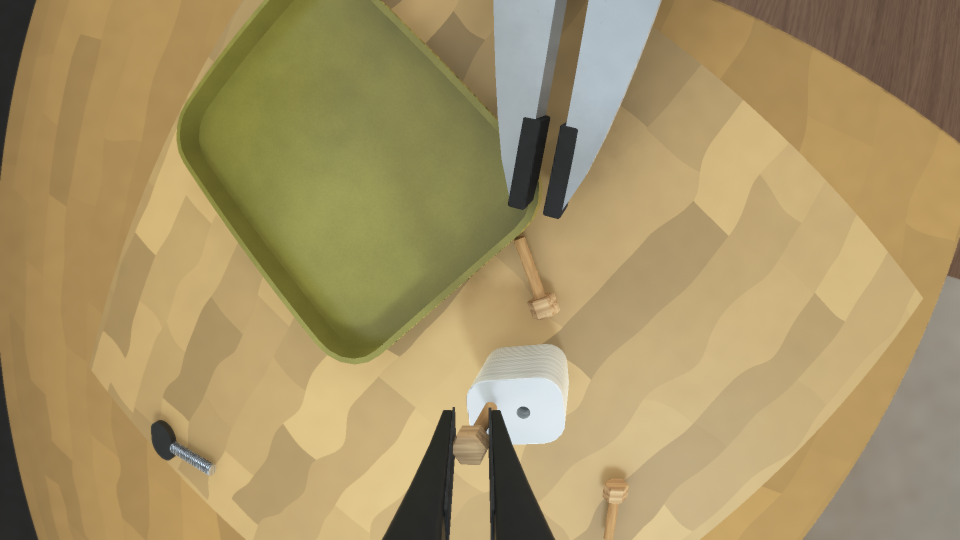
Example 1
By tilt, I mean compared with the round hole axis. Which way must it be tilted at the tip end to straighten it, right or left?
left

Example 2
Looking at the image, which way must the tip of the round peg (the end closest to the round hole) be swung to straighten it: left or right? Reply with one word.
left

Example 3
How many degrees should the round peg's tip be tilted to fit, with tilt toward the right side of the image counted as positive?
-2°

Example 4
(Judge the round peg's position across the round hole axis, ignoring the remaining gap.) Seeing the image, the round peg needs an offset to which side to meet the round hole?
The right
